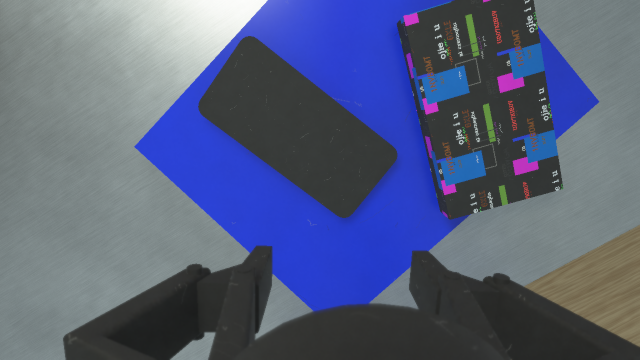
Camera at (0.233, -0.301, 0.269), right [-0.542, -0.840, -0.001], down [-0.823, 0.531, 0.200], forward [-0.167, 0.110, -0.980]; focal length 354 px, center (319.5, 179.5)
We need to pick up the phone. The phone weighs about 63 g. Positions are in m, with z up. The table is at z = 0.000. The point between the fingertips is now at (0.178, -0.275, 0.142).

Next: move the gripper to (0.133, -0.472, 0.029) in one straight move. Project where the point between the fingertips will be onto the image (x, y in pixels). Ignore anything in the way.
(621, 93)

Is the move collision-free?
Yes.

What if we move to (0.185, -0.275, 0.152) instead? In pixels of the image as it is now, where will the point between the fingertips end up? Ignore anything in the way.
(331, 264)

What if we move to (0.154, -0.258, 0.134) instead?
(336, 324)

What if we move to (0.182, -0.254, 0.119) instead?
(293, 262)

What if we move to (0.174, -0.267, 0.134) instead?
(327, 277)
